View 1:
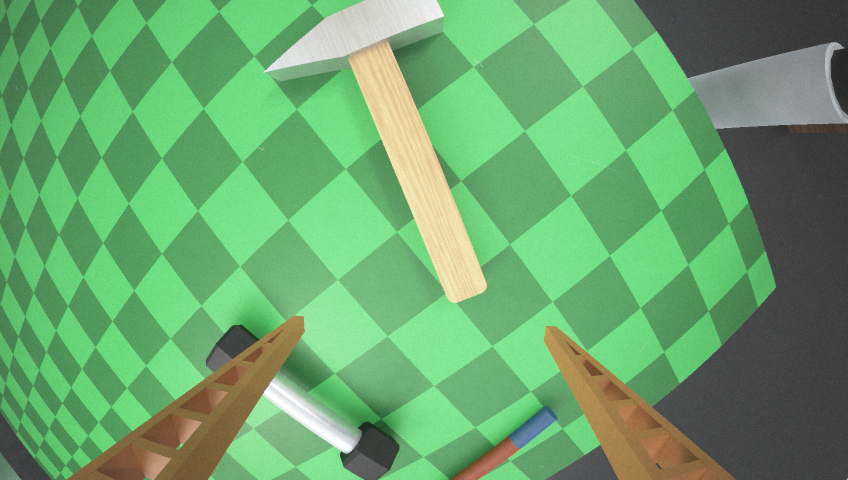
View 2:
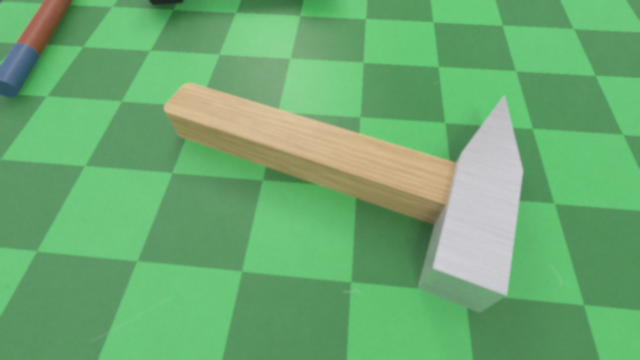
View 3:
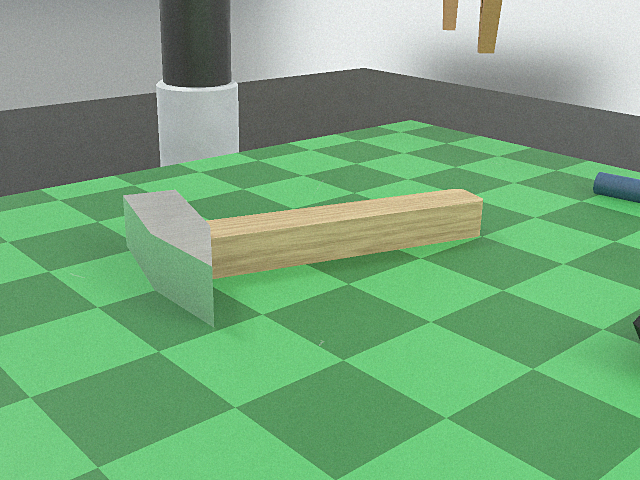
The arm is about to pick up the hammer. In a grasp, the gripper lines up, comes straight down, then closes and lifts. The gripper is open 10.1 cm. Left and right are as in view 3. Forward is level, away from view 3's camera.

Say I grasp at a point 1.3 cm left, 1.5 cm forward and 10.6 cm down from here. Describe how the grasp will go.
It swings in the fingers, since they grip too far from its center of mass.
